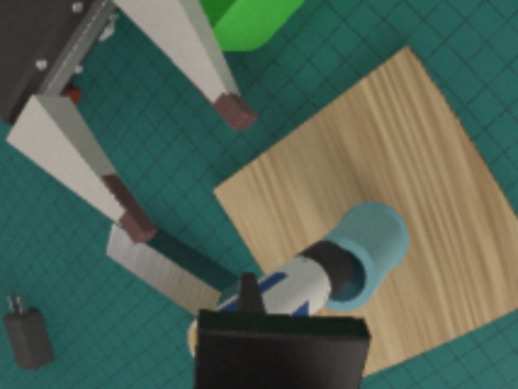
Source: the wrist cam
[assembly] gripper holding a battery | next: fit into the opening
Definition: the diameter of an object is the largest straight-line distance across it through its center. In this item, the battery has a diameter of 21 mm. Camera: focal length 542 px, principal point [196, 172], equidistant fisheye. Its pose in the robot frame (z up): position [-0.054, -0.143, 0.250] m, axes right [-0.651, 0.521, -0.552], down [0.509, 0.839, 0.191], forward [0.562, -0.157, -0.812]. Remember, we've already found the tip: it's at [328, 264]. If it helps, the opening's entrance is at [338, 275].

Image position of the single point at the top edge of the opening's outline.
[341, 247]
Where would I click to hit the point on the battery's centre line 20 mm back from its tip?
[302, 285]
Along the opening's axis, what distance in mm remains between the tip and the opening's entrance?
4.6 mm
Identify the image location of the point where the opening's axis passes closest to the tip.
[334, 279]
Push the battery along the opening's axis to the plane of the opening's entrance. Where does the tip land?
[332, 261]
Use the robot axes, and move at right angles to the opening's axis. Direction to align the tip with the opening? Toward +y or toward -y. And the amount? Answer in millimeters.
+y, 6.2 mm
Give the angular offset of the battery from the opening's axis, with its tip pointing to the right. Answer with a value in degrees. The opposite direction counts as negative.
8
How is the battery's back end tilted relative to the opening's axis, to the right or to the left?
left
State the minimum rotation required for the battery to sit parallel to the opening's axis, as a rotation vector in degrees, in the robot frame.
[-2, -9, 0]
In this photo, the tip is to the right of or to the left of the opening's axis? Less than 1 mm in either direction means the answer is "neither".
left
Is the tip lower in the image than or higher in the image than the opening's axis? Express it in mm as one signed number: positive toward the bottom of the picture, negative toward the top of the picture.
-5.5
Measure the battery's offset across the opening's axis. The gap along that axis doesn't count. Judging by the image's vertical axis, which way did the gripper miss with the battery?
Up
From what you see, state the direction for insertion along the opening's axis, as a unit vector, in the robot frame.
[0.00, 0.00, -1.00]
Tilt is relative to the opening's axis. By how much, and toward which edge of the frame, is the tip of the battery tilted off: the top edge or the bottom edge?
4° toward the top edge
